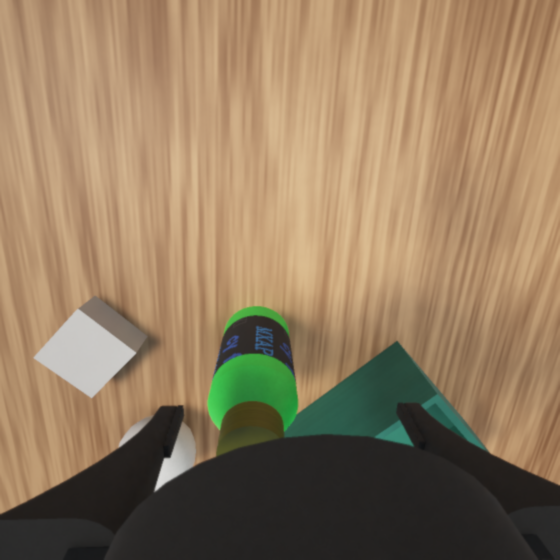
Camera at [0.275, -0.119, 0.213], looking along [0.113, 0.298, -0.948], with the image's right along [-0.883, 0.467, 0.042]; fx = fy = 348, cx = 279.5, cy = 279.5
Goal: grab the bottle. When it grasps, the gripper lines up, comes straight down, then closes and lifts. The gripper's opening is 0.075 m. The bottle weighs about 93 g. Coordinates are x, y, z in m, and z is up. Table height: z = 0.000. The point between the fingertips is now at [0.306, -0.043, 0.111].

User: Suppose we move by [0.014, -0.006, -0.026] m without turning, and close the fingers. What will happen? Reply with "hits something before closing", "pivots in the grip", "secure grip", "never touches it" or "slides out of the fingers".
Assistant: never touches it
